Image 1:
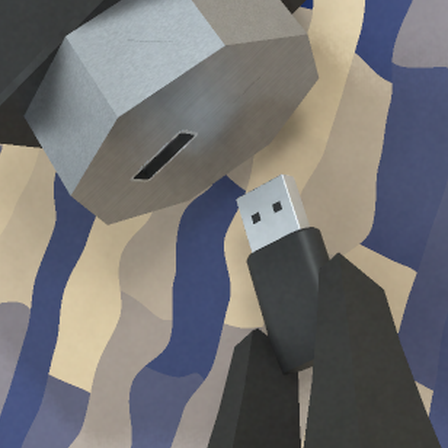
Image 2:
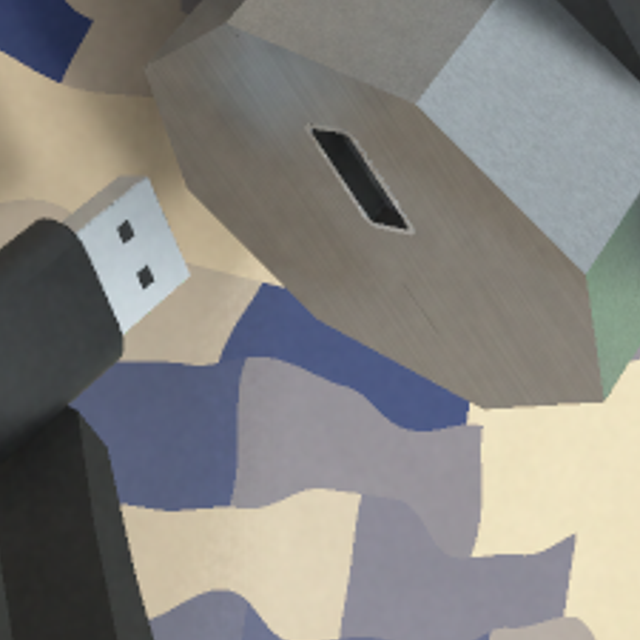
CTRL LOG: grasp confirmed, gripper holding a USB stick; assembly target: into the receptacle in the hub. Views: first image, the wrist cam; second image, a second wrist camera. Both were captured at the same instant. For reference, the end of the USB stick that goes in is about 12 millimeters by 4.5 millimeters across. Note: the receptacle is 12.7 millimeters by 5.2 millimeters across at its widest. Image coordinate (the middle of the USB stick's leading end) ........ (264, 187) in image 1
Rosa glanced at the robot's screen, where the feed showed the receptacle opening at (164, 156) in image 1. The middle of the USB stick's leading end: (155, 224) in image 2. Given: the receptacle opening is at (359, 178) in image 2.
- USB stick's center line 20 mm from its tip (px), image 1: (294, 282)
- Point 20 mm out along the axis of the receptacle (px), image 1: (222, 245)
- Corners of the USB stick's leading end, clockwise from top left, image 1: (235, 198), (282, 173), (294, 176), (247, 201)
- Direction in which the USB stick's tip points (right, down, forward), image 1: [-0.31, -0.84, 0.45]
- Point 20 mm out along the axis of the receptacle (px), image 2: (238, 337)
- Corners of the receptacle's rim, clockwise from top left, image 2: (308, 127), (347, 133), (411, 230), (371, 222)
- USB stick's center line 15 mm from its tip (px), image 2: (61, 303)
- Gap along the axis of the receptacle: 8.5 mm
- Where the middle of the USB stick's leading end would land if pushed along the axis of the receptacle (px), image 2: (203, 166)
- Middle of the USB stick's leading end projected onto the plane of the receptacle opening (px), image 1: (241, 155)
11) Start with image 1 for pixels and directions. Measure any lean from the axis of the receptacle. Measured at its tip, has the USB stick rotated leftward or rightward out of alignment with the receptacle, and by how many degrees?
Rightward, 16.8°
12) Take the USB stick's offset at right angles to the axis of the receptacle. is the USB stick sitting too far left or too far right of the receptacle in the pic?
too far right
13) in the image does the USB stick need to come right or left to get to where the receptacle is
left
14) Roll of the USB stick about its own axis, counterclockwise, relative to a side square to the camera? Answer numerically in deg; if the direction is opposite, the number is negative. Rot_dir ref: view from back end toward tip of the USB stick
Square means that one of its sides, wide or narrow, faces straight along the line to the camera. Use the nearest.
29.3
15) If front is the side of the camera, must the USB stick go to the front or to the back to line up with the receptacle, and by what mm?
To the front, 22.3 mm.
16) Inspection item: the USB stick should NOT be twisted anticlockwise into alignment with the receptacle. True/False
True
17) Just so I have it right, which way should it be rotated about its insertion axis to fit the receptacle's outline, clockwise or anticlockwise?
Clockwise
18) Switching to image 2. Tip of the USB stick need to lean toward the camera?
Yes
